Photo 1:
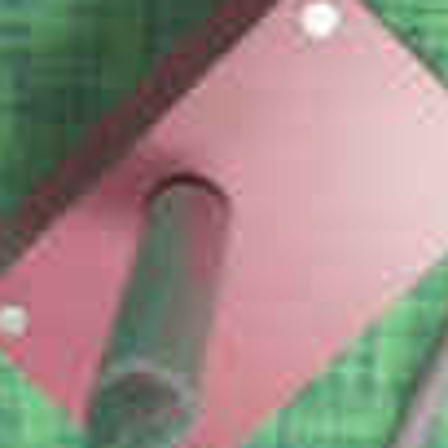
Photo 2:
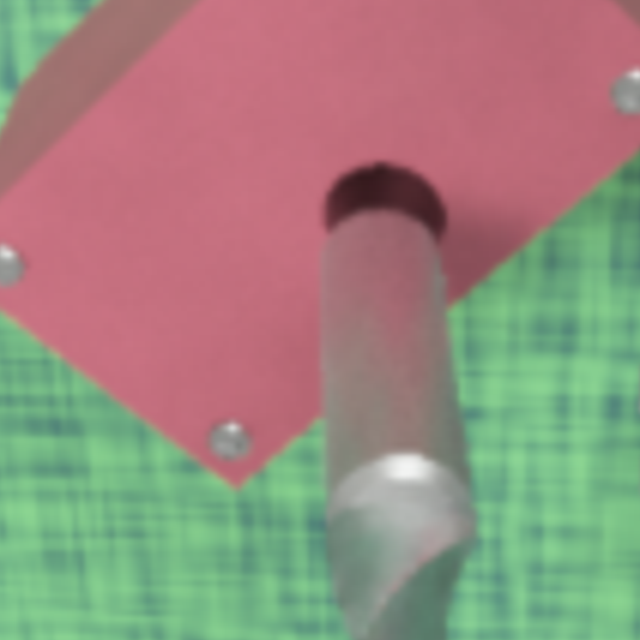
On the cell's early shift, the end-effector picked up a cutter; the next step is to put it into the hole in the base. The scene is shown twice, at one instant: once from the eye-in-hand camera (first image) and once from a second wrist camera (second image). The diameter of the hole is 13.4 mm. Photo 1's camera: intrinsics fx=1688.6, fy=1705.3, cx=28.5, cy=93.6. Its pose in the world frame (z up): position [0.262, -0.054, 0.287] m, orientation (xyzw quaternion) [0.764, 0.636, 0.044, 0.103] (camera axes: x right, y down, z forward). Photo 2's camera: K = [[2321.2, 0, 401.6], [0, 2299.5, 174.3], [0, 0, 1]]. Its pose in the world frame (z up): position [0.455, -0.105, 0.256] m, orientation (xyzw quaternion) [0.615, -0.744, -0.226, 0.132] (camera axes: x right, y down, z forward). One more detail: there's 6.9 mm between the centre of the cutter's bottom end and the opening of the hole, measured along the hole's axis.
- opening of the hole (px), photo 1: (186, 216)
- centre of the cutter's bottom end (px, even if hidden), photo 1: (188, 221)
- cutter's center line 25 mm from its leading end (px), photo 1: (168, 298)
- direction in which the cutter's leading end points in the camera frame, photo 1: [0.19, -0.33, 0.92]
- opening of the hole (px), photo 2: (384, 216)
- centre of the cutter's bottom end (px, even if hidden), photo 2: (379, 261)
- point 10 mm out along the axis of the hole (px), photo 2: (375, 265)
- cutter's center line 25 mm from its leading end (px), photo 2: (388, 370)
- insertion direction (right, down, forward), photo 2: [0.08, -0.50, 0.86]
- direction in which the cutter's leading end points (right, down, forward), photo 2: [-0.04, -0.38, 0.92]
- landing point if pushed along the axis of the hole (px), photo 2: (385, 226)
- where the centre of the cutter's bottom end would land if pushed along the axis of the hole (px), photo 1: (186, 207)
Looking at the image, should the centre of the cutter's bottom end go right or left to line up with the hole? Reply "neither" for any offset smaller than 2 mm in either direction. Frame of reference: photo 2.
neither
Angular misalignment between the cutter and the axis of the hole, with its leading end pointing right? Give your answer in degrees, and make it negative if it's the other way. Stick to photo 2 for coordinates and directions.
-6
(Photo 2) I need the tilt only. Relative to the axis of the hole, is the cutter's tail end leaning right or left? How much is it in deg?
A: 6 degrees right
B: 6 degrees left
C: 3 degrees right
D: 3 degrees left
A
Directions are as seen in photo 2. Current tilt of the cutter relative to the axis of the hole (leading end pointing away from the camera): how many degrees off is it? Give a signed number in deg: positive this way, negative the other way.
+9
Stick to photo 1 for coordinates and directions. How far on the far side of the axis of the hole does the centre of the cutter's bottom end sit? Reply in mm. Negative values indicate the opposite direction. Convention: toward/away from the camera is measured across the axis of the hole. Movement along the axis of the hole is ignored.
-1.3
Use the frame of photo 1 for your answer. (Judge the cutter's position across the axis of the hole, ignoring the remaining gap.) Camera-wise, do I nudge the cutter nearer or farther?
farther
